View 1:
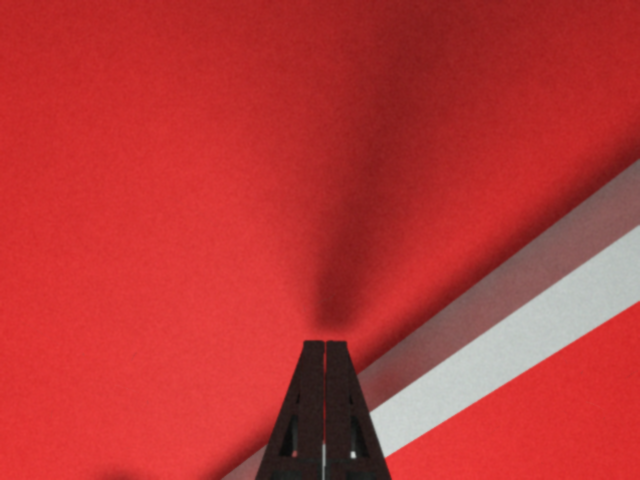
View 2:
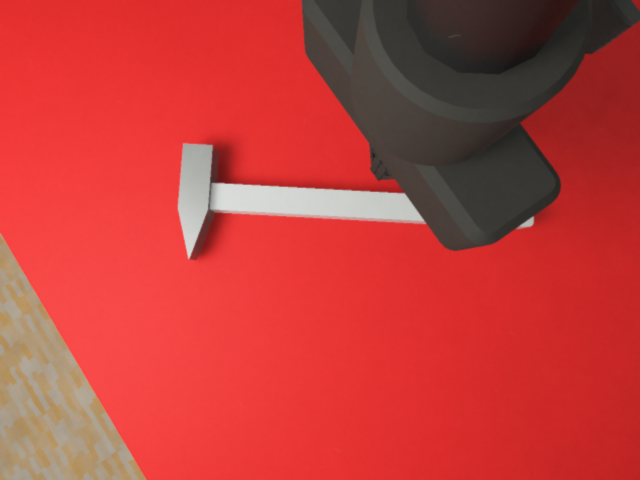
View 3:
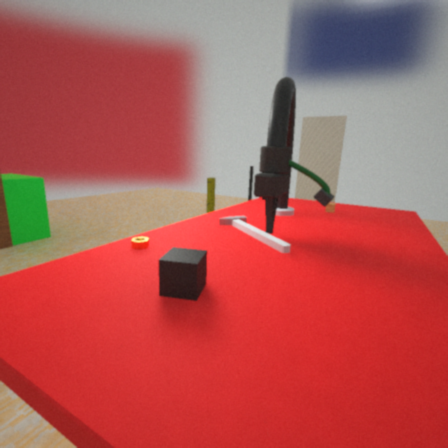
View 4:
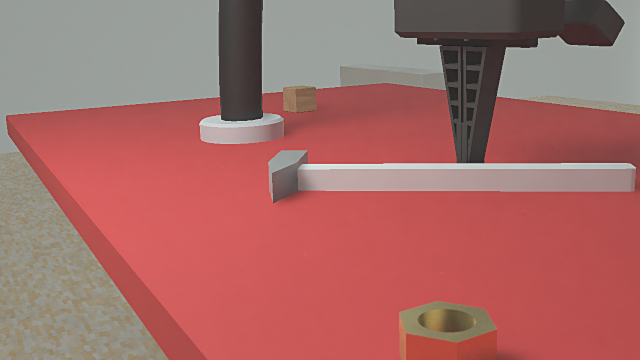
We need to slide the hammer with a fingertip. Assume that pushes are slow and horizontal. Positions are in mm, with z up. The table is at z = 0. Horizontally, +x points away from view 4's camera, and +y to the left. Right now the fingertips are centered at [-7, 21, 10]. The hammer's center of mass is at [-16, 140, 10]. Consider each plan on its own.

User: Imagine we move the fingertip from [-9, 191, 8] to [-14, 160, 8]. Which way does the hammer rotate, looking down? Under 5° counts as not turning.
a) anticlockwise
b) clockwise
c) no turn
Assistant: c

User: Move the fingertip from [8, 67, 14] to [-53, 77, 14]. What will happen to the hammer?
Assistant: It slides, and turns clockwise by about 30° (seen from above).

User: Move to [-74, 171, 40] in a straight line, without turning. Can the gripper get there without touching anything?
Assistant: No

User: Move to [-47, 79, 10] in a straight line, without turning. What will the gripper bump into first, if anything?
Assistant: The hammer

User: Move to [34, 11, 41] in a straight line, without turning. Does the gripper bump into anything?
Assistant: No

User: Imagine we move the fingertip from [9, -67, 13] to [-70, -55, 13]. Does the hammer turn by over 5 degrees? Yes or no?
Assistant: Yes

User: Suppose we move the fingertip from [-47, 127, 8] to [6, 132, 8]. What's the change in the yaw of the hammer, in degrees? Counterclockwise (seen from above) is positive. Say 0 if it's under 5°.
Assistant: 42

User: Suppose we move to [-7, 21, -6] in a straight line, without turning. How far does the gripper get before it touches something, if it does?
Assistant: About 10 mm

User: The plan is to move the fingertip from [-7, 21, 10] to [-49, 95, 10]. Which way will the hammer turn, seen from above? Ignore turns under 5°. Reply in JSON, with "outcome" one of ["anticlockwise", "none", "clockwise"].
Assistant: {"outcome": "clockwise"}

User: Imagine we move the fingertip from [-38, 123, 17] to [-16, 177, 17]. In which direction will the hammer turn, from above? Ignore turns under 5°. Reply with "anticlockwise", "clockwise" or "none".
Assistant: clockwise
